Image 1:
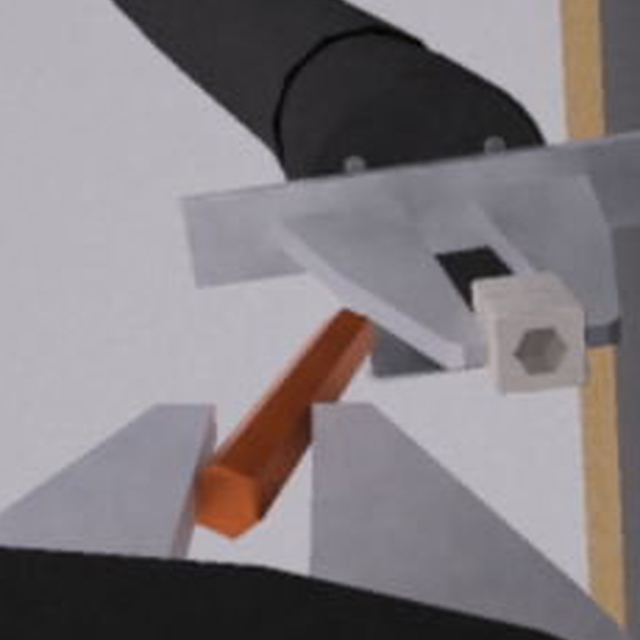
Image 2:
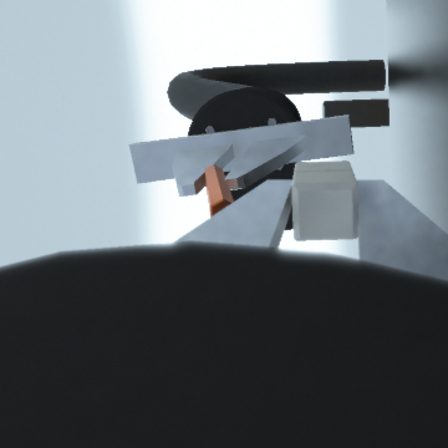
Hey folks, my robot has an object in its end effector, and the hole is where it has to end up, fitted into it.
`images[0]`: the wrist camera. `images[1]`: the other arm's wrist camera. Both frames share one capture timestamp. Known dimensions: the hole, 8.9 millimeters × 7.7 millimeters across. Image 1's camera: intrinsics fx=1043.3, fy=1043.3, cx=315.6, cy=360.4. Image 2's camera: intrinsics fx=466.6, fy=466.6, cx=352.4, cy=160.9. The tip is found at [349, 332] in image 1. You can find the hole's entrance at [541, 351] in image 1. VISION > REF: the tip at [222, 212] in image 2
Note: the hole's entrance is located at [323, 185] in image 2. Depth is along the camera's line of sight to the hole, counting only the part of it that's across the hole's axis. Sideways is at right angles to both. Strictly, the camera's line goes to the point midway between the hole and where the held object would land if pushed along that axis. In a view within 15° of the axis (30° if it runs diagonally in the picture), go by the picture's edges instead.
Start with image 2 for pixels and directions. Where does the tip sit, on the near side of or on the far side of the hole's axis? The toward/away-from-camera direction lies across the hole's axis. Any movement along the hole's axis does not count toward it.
far side
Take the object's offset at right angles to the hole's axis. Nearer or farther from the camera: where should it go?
nearer
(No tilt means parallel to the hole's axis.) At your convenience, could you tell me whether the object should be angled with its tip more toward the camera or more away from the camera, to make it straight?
Away
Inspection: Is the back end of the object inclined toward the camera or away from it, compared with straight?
The back end is inclined 5° away from the camera.
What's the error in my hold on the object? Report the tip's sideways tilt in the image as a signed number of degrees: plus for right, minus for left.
13°
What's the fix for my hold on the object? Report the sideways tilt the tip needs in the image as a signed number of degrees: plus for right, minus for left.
-13°
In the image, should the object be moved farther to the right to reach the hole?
Yes
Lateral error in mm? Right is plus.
-24.8 mm
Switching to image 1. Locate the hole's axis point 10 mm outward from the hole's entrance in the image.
[554, 372]
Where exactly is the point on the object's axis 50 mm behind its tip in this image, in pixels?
[240, 481]
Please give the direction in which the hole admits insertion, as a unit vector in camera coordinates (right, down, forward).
[0.00, -0.32, 0.95]
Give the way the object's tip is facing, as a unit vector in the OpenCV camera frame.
[0.25, -0.32, 0.91]
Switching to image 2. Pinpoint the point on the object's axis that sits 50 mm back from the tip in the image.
[214, 176]
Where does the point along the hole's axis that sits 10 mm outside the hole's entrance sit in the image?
[322, 176]
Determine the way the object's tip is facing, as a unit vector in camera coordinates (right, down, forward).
[0.33, 0.18, -0.93]
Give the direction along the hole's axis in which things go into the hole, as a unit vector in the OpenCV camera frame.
[0.09, 0.21, -0.97]
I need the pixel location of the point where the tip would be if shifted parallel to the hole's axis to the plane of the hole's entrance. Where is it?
[213, 228]
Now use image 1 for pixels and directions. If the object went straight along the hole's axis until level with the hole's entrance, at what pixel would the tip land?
[346, 307]
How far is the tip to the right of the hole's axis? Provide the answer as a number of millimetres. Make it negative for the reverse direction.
-25.7
